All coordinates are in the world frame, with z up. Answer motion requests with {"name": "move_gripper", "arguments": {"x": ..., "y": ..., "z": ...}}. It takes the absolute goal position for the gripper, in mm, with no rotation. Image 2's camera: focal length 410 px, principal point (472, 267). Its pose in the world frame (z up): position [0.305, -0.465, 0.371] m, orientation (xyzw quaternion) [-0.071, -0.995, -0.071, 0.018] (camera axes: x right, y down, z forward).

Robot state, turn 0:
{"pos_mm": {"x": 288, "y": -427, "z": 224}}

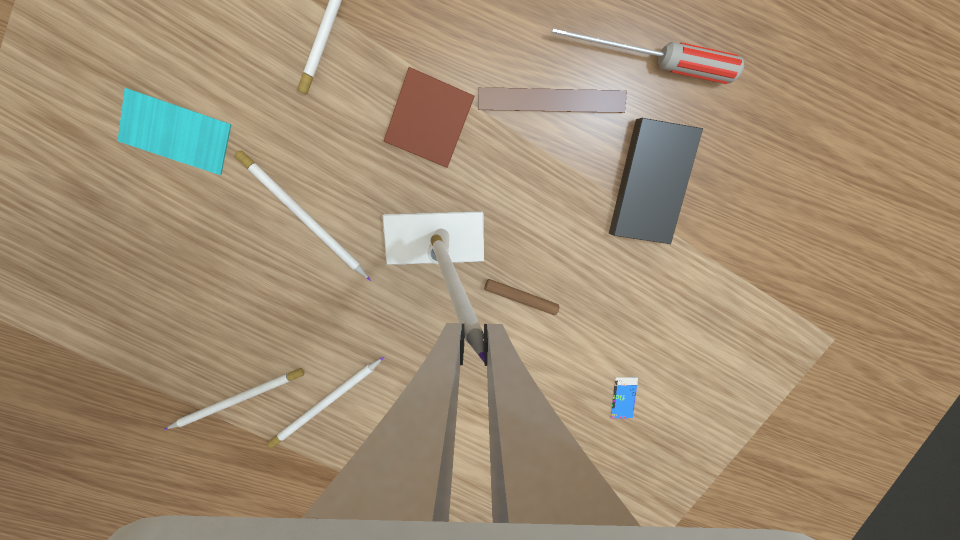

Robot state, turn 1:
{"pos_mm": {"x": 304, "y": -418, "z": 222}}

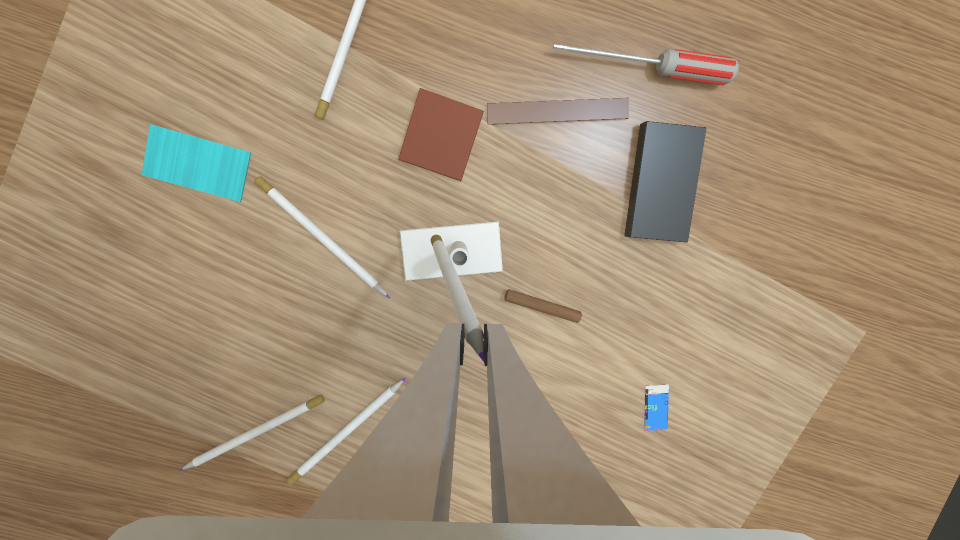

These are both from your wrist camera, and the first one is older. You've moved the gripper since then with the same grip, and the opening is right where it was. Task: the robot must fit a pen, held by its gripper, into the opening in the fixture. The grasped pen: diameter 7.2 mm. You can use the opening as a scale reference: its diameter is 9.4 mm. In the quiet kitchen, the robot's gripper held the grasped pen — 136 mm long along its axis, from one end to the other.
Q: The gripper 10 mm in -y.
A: {"name": "move_gripper", "arguments": {"x": 304, "y": -428, "z": 222}}
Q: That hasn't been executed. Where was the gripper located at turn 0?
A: {"x": 288, "y": -427, "z": 224}
